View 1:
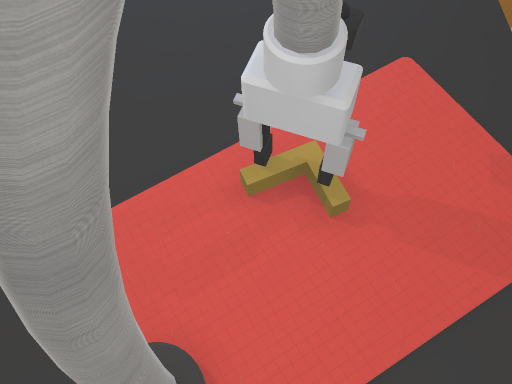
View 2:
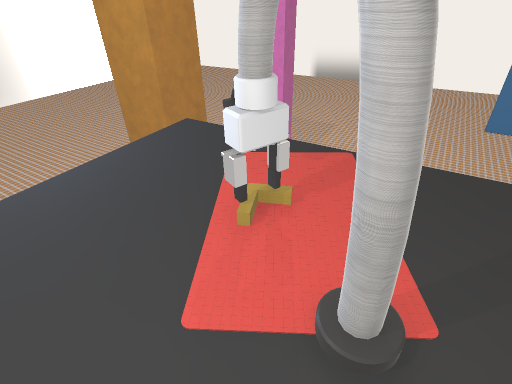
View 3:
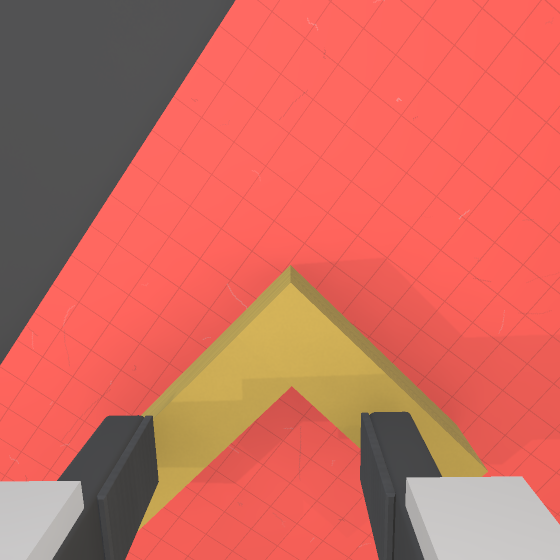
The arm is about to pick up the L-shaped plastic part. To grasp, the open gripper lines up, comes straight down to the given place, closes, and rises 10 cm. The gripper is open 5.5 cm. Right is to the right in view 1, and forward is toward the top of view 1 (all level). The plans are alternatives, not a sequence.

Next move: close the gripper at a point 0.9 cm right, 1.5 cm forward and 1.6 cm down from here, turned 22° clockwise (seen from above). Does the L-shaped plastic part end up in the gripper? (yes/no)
no

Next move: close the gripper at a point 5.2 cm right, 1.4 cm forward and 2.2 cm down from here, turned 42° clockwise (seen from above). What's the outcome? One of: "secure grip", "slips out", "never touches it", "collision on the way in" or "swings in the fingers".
never touches it

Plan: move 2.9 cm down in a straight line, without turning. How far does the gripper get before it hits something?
About 0.7 cm

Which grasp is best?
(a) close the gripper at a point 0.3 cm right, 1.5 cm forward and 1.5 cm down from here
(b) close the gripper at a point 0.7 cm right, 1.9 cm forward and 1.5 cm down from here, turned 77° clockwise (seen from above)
(b)

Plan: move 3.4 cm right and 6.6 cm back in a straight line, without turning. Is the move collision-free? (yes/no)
yes

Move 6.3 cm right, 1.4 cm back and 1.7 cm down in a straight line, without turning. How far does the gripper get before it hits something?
About 2.5 cm
